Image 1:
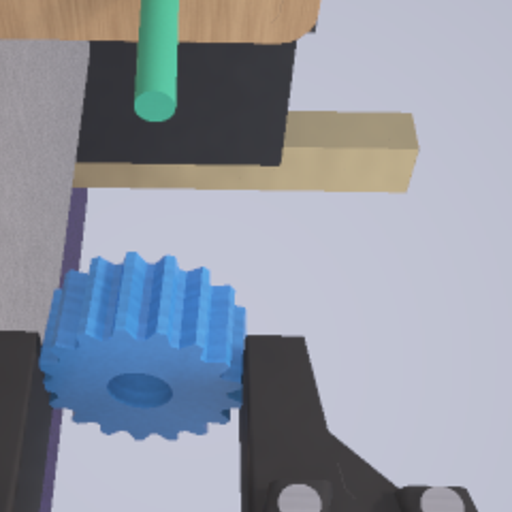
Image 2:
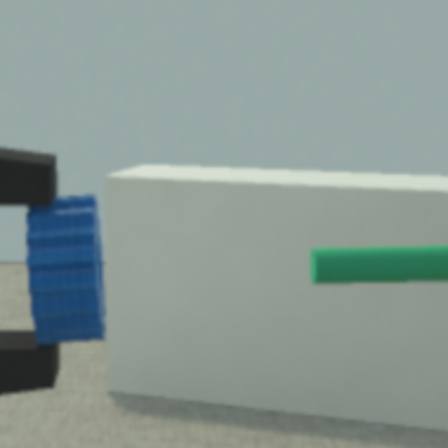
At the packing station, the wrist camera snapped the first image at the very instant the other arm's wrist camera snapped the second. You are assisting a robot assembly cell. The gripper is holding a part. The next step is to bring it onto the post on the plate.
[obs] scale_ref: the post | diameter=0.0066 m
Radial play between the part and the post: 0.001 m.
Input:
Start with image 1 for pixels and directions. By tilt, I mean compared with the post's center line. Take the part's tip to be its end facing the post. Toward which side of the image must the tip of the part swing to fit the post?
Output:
Left
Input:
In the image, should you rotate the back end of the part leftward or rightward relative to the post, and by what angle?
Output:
Rightward, 4°
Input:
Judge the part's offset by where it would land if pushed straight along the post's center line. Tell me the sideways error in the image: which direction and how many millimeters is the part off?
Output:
Right, 0.7 mm
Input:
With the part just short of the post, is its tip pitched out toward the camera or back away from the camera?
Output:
Back away from the camera
